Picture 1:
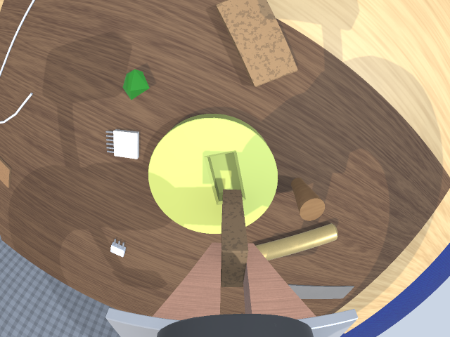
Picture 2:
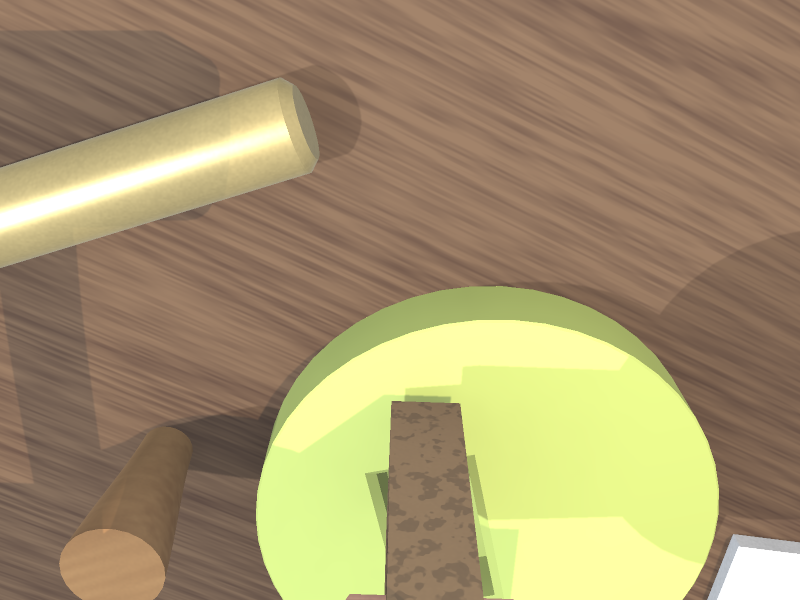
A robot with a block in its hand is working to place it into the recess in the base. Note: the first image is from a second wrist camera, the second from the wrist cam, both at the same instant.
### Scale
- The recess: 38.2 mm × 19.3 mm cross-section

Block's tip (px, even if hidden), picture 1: [230, 207]
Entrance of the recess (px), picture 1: [225, 179]
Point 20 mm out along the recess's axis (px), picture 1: [225, 193]
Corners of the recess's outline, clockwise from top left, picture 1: [207, 158], [233, 153], [243, 198], [218, 202]
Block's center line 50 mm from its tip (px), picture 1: [232, 254]
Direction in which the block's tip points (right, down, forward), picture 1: [0.00, -0.41, 0.91]
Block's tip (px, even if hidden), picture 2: [421, 468]
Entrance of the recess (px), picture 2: [438, 542]
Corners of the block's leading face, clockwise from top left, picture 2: [395, 402], [455, 404], [446, 530], [389, 528]
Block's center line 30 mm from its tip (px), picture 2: [425, 573]
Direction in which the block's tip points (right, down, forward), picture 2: [0.00, -0.41, 0.91]
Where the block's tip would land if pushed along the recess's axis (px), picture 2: [421, 457]
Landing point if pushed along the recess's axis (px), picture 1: [230, 204]
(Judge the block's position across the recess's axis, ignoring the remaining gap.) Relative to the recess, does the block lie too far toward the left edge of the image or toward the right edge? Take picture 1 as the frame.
It lies too far toward the right edge.
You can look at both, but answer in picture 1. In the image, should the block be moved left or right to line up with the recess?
Left
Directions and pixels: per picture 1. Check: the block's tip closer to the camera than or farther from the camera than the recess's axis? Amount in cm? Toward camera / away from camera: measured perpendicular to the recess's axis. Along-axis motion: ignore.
Farther, 2.23 cm
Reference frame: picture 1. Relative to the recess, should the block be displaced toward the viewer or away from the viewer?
Toward the viewer
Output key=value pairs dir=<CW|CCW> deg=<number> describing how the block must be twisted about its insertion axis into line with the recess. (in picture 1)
dir=CCW deg=13.9
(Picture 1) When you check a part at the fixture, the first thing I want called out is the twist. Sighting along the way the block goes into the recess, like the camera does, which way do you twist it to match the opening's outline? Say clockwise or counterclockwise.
counterclockwise
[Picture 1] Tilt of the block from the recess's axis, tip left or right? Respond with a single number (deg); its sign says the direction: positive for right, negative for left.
0.0
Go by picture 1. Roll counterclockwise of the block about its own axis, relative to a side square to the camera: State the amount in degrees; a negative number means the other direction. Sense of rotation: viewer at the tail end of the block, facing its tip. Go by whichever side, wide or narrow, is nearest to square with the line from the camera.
-4.7
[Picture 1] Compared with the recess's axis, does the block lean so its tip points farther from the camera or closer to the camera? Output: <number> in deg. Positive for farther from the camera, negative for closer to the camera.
0.0
